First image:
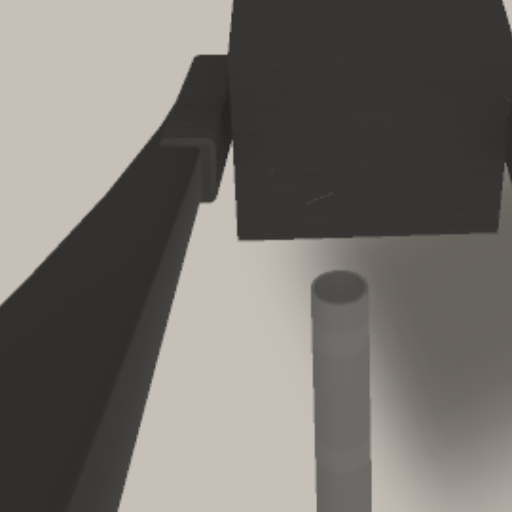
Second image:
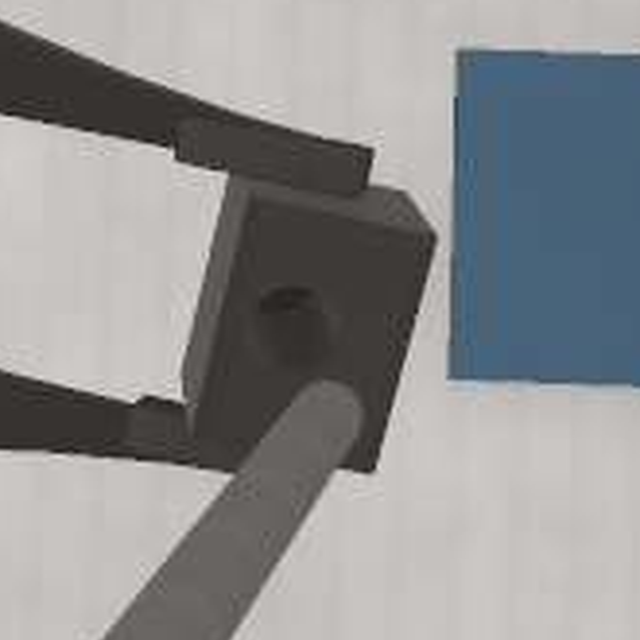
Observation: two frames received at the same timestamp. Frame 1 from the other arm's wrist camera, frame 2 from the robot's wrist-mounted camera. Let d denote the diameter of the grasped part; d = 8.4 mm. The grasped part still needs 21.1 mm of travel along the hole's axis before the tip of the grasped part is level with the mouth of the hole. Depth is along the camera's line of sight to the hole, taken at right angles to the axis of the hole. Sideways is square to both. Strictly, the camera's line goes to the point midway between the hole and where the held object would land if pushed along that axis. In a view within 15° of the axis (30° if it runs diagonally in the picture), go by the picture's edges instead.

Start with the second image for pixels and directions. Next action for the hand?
Swing the grasped part's rear end 13° to the right and 9° away from the viewer, pivoting on its tip. Shift the grasped part 5.1 mm toward the viewer. Then push it straight in.
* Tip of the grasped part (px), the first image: [339, 287]
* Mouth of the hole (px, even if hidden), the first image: [372, 194]
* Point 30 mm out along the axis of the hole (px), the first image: [368, 345]
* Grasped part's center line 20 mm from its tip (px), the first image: [342, 407]
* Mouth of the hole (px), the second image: [293, 330]
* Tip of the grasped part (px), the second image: [327, 415]
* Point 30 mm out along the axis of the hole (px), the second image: [318, 399]
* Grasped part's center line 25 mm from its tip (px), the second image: [291, 467]
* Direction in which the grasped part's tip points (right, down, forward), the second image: [0.26, -0.17, 0.95]
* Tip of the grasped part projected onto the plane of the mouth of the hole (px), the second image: [309, 366]
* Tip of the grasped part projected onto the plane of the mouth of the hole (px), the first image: [340, 179]
